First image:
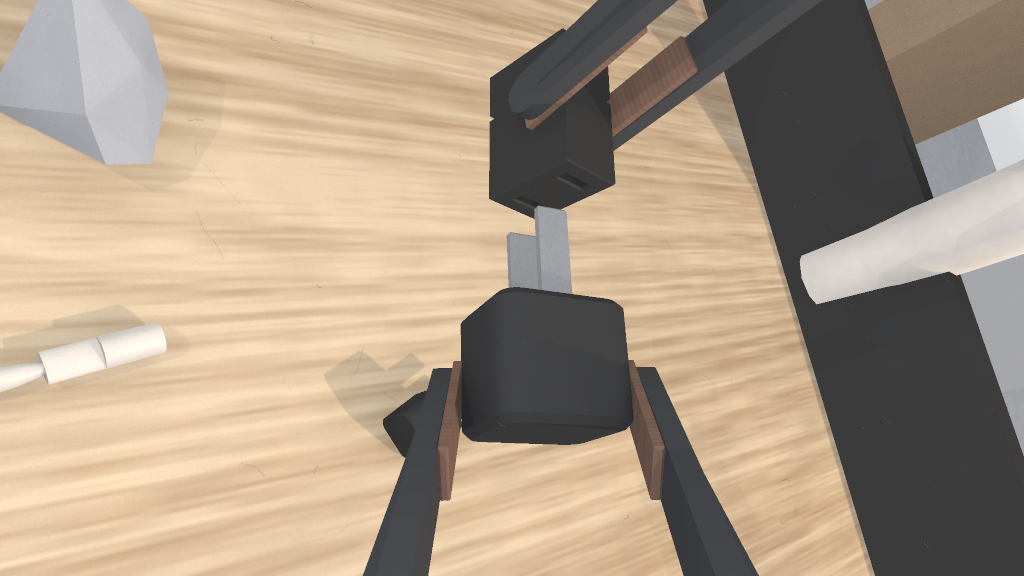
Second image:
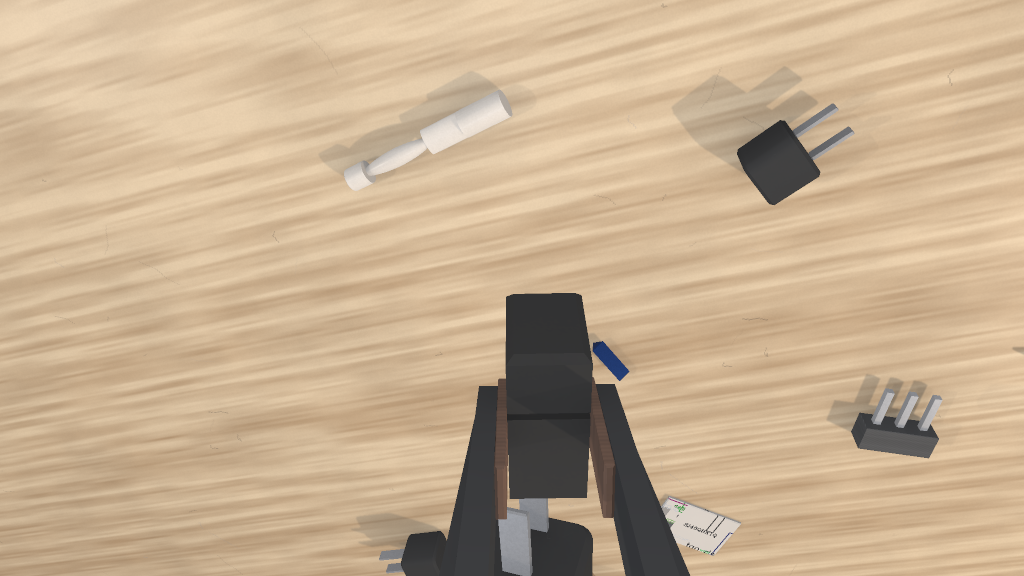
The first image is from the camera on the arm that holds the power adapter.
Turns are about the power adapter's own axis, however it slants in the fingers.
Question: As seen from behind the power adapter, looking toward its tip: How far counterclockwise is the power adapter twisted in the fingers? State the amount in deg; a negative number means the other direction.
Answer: -26
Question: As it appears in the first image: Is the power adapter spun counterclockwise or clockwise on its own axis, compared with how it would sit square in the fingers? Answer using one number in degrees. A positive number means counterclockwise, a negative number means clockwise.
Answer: -26
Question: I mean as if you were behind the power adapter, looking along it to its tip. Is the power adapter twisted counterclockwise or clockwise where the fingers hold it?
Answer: clockwise
